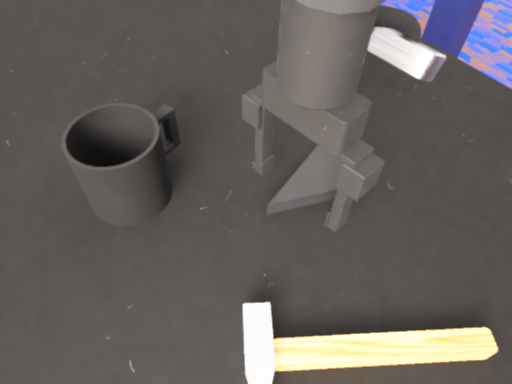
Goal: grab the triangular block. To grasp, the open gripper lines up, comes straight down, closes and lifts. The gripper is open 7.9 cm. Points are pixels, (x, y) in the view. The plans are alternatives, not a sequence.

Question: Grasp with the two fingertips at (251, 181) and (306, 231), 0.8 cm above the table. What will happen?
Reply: It's held firmly, and lifts cleanly.

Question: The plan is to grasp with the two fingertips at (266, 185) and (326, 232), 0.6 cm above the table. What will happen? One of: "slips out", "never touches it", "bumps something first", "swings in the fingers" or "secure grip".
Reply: secure grip

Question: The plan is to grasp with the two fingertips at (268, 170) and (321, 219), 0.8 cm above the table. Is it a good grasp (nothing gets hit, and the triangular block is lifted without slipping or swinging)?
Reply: Yes.

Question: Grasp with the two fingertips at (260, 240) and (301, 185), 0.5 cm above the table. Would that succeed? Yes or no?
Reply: No

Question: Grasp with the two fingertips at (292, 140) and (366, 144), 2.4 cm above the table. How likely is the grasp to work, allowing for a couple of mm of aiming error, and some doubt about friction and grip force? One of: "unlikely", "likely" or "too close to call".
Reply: unlikely

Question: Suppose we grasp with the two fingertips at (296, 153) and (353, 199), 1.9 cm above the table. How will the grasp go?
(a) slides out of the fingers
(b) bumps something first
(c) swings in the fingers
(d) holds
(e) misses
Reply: e

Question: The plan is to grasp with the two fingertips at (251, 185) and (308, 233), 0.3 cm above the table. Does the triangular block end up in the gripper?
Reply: Yes

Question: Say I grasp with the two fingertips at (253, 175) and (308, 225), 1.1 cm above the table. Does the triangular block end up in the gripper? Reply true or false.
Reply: true

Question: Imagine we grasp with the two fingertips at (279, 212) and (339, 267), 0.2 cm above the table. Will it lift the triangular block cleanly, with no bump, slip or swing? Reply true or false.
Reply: false

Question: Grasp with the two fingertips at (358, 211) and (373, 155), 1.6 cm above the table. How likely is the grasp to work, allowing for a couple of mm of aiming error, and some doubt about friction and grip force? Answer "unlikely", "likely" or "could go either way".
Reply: could go either way
